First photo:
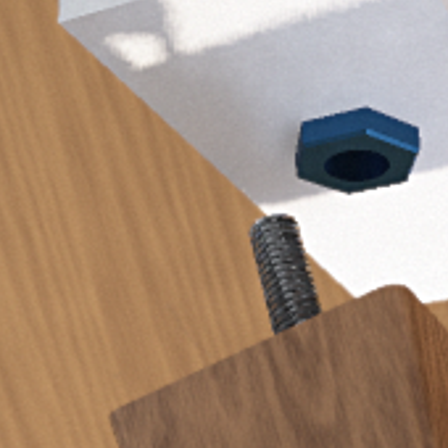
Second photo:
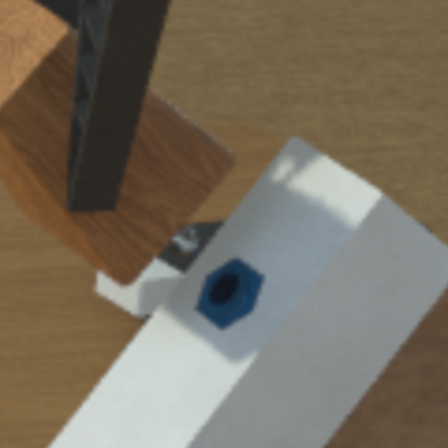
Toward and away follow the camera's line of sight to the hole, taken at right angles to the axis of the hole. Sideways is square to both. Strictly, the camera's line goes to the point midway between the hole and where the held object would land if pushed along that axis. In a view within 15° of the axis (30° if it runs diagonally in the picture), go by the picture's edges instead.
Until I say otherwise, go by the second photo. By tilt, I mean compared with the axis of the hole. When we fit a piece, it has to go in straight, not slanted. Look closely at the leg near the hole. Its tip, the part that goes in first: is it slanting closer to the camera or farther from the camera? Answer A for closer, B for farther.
B
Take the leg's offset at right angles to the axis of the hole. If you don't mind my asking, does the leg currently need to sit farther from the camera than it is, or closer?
closer
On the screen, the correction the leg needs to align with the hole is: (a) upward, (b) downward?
(b) downward
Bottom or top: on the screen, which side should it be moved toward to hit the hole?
bottom
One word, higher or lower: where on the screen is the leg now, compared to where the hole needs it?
higher
